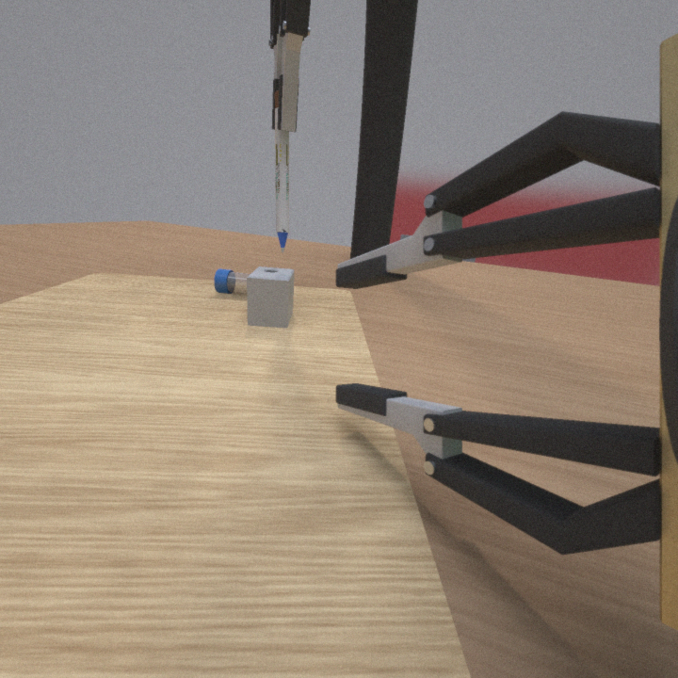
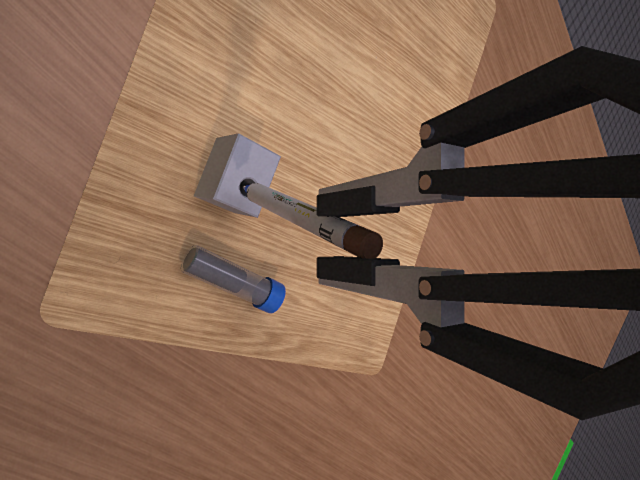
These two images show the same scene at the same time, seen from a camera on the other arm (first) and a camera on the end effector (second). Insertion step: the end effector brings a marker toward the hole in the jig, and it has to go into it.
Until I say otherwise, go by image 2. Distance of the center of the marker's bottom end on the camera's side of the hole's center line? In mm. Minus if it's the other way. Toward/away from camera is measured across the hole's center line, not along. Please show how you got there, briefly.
Image 2: leading end at [244, 187], hole at [248, 187]
Image 1: leading end at [282, 252], hole at [270, 270]
Let g be the gap along the axis, d the offset away from image 2's camera, and s the offset downward in image 2
s ≈ -0.2 mm
In image 2 it looks -2.9 mm out along the axis: 0.41 g + 0.91 d = -2.9
In image 1 it looks 16.6 mm out along the axis: 0.98 g - 0.04 d + 0.19 s = 16.6
Solving: g = 16.5 mm, d = -10.6 mm
Final answer: 10.6
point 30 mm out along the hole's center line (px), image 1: [271, 236]
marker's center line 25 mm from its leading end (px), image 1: [282, 223]
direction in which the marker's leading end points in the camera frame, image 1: [-0.03, 0.97, 0.23]
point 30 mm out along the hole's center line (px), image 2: [268, 189]
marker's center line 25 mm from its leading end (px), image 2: [260, 194]
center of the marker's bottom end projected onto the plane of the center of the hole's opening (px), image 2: [234, 186]
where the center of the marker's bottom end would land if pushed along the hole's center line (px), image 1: [282, 270]
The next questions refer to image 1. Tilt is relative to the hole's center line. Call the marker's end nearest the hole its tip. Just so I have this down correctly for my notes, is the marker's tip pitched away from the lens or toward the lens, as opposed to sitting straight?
Toward
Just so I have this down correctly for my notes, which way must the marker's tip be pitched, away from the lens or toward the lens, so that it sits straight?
Away
